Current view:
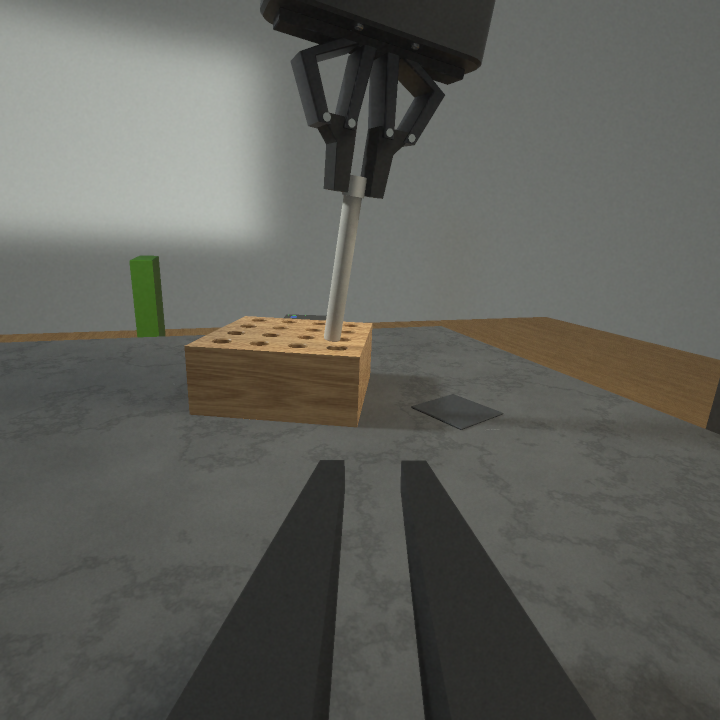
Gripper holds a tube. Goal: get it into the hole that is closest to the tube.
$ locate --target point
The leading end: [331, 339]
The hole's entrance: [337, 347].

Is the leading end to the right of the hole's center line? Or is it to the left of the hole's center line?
left
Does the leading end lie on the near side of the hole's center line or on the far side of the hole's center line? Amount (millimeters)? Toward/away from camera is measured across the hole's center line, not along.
Can't tell exactly from this view: somewhere between 0.0 mm and 13.0 mm to the far side. I'd look again from closer, or from another side.
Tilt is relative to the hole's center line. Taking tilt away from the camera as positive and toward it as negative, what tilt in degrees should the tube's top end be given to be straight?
+4°
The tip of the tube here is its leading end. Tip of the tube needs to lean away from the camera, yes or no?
No
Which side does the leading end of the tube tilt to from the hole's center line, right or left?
left
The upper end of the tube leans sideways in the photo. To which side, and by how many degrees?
Right, 7°
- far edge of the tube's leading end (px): [332, 337]
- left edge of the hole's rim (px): [327, 347]
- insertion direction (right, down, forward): [-0.04, 0.96, 0.27]
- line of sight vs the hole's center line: 76°
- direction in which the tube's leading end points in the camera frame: [-0.16, 0.93, 0.33]
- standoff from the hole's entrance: 5.5 mm
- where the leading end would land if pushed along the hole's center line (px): [331, 346]
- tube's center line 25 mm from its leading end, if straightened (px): [332, 304]
